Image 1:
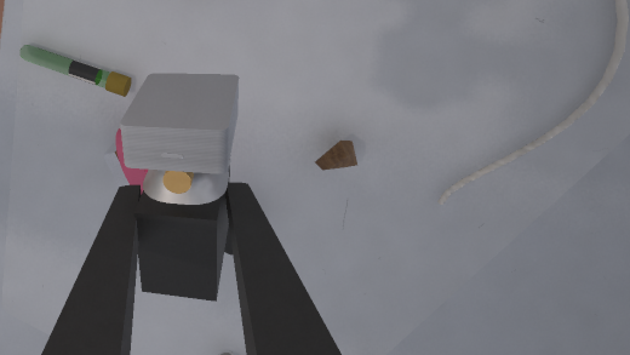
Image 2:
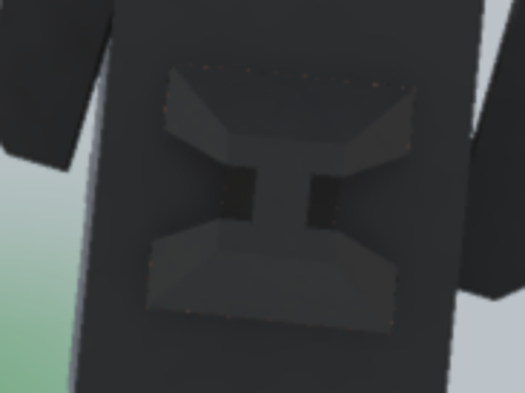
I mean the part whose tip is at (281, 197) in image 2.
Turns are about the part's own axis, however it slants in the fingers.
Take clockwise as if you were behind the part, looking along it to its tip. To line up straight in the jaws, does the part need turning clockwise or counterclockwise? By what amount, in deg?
counterclockwise, 11°
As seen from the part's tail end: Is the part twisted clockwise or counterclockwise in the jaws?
clockwise
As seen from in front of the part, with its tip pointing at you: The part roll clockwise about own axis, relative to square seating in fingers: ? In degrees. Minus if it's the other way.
-11
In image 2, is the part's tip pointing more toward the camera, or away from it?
toward
